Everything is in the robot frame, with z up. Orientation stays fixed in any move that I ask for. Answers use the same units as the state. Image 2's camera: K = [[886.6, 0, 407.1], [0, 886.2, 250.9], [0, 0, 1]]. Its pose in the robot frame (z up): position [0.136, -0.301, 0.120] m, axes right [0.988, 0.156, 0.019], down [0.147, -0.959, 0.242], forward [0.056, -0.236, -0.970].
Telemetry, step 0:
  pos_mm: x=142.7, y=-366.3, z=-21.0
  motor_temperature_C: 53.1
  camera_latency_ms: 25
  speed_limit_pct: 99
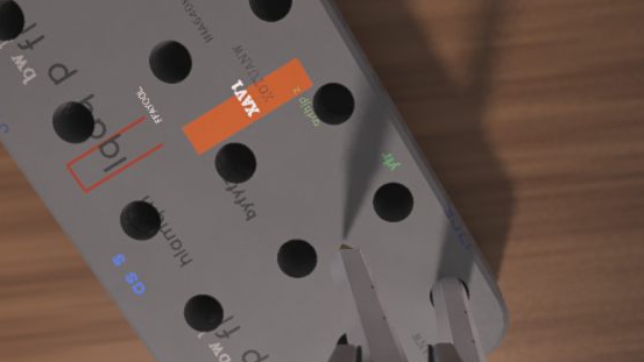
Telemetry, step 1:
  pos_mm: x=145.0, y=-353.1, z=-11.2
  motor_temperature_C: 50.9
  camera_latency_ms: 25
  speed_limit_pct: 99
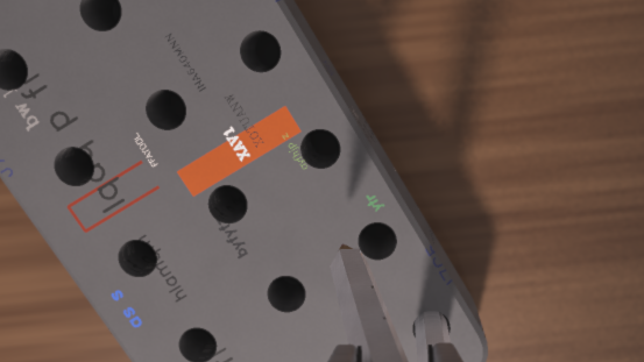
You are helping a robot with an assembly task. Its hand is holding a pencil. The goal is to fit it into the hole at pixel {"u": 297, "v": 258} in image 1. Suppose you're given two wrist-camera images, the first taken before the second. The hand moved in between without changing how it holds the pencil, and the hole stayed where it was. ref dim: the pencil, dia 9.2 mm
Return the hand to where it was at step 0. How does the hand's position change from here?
x=-2.3, y=-13.2, z=-9.8

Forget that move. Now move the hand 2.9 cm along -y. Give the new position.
x=145.0, y=-382.1, z=-11.2
